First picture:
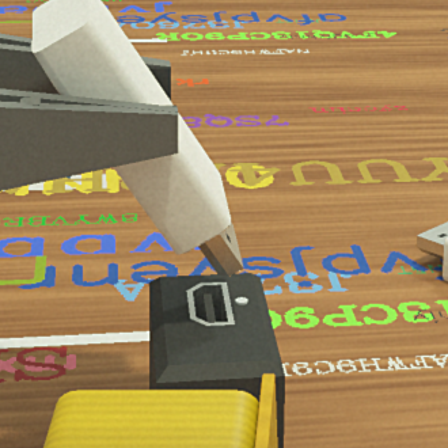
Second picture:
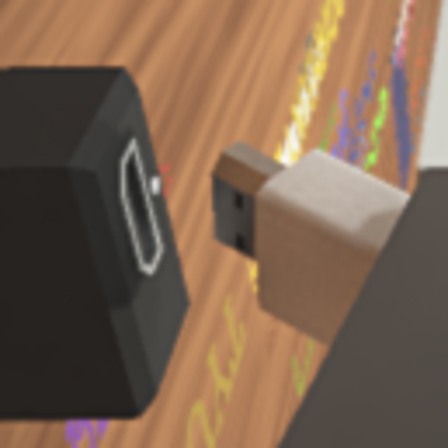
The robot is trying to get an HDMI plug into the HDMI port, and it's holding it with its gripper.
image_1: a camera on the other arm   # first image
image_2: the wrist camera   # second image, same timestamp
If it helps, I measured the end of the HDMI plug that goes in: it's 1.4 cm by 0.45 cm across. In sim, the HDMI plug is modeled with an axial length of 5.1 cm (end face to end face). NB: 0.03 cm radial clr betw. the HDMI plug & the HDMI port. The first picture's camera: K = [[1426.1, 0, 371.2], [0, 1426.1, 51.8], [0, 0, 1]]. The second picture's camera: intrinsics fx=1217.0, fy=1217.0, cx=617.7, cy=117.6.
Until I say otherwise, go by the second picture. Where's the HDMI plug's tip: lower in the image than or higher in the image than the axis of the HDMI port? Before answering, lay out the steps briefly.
Tip at [224, 196], HDMI port at [139, 213]
Gap along the axis ≈ 8.9 mm
Pushed straight in, it lands at [146, 197]
Its miss has a component of 15.7 px toward the top of the picture
Scale that way ≈ 8.74 px/mm
Offset = 15.7 / 8.74 = 1.8 mm
Final answer: Higher

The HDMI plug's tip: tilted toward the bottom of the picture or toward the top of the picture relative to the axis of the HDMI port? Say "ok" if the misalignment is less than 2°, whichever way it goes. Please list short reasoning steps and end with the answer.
Tip at [224, 196]
10 mm back along its center line: [292, 232]
If it were straight, that would be at [312, 195]
The difference has a component of 36.8 px toward the bottom of the picture
At about 8.72 px/mm, that's 36.8 / 8.72 = 4.2 mm
Its rear end leans asin(4.2 / 10) = 25° that way, so its tip points toward the top of the picture
Final answer: Up

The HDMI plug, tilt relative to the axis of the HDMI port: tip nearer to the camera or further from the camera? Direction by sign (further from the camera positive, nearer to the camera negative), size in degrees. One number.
21

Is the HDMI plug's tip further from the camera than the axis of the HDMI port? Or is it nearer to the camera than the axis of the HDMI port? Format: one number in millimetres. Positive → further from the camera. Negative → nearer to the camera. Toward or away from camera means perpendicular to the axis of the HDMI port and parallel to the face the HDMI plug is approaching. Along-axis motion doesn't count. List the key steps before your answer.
The second picture: tip at [224, 196], HDMI port at [139, 213]
The first picture: tip at [227, 253], HDMI port at [209, 303]
Let g be the gap along the axis, d the offset away from the second picture's camera, and s the offset downward in the second picture
s ≈ -1.8 mm
In the second picture it looks 9.2 mm out along the axis: 0.95 g + 0.32 d = 9.2
In the first picture it looks 2.9 mm across the axis (right is positive): 0.84 d - 0.55 s = 2.9
Solving: g = 8.9 mm, d = 2.3 mm
Final answer: 2.3
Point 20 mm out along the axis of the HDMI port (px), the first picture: [210, 191]
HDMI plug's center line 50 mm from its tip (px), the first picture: [62, 18]
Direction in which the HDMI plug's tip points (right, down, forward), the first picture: [0.45, 0.77, 0.44]
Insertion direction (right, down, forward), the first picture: [-0.04, 0.96, 0.26]
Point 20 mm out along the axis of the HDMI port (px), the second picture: [317, 210]
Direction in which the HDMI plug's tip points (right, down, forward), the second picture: [-0.87, -0.39, 0.31]
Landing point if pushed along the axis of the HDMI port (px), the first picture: [226, 302]

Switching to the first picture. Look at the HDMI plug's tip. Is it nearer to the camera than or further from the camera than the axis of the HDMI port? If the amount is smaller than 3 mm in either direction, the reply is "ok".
ok
